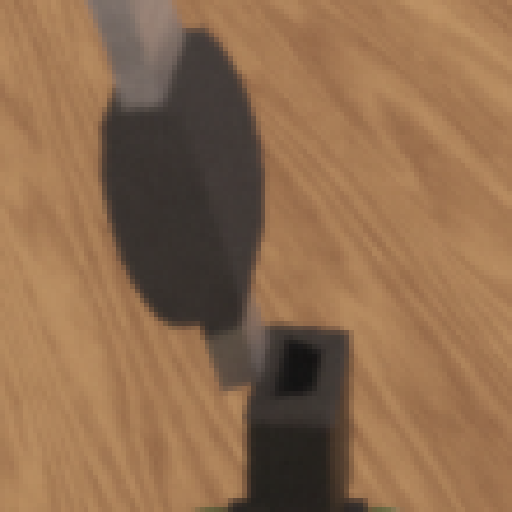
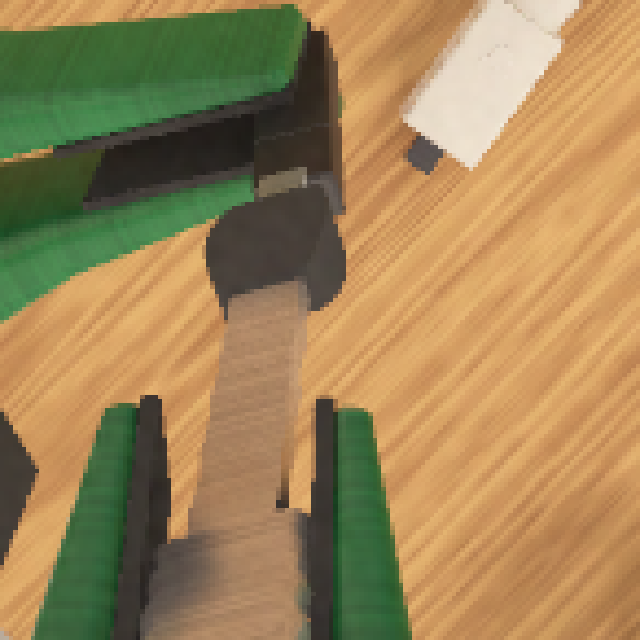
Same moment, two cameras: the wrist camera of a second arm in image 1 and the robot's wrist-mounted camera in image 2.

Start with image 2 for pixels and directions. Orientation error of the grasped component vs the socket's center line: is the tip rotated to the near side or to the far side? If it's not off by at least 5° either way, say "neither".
Far side

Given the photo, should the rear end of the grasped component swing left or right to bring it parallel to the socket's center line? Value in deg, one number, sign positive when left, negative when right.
-4

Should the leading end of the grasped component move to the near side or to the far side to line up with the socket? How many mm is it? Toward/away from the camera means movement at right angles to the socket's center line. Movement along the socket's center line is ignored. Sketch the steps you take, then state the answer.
Image 2: tip at [287, 181], socket at [299, 203]
Image 1: tip at [246, 363], socket at [298, 368]
Let g be the gap along the axis, d the offset away from image 2's camera, and s the offset to the right in image 2
s ≈ -1.2 mm
In image 2 it looks -2.1 mm out along the axis: 0.62 g + 0.79 d = -2.1
In image 1 it looks 0.4 mm out along the axis: 0.71 g - 0.3 d + 0.64 s = 0.4
Solving: g = 0.4 mm, d = -3.0 mm
Final answer: Far side, 3.0 mm

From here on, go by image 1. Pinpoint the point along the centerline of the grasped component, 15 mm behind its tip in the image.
[185, 168]

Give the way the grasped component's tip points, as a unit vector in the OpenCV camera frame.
[0.19, 0.87, 0.45]

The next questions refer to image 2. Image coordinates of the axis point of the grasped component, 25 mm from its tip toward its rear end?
[267, 319]

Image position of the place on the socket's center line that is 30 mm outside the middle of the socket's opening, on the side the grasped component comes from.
[303, 443]

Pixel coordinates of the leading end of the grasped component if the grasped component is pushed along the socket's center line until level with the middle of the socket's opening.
[287, 179]

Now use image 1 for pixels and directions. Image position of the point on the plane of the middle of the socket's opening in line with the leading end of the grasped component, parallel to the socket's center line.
[246, 367]

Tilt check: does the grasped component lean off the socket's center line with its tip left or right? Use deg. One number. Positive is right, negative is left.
12

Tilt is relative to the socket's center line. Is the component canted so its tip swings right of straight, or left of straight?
Right
